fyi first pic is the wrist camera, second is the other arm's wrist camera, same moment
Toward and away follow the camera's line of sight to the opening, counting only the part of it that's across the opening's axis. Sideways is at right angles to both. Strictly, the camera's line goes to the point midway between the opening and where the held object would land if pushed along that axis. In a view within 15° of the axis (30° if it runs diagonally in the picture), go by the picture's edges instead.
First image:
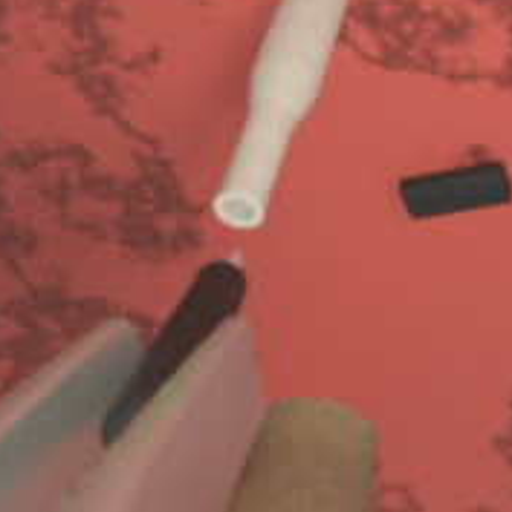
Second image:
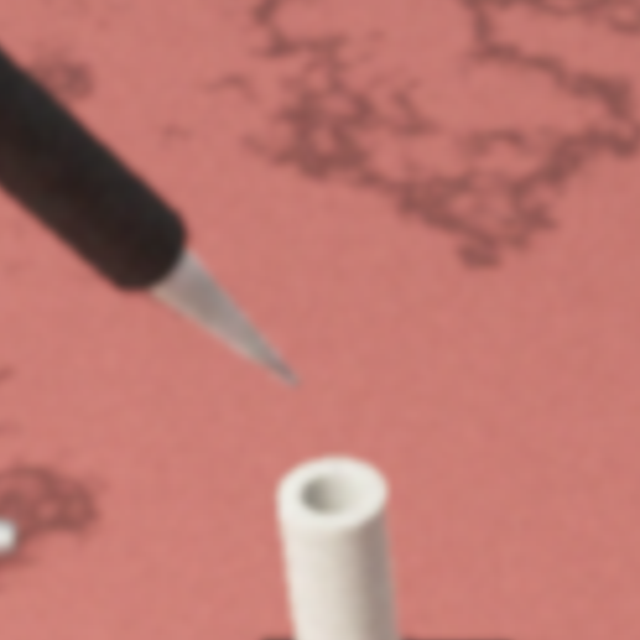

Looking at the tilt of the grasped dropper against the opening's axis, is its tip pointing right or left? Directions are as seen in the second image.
Right

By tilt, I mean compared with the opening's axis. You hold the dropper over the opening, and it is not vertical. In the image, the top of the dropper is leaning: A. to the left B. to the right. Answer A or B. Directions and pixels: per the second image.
A
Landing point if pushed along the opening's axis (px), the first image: (252, 213)
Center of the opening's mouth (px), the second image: (331, 493)
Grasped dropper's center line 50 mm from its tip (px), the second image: (24, 141)

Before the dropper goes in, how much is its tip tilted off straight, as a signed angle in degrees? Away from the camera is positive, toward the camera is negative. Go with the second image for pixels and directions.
+24°

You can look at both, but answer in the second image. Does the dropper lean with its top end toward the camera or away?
toward
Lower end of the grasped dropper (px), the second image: (295, 383)
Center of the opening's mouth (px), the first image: (238, 210)
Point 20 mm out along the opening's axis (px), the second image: (312, 326)
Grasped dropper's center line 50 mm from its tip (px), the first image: (206, 312)
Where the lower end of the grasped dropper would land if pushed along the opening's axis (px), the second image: (308, 483)
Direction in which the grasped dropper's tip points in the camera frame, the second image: [0.49, 0.50, 0.71]
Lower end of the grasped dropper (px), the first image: (239, 251)
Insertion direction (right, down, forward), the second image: [0.13, 0.87, 0.48]
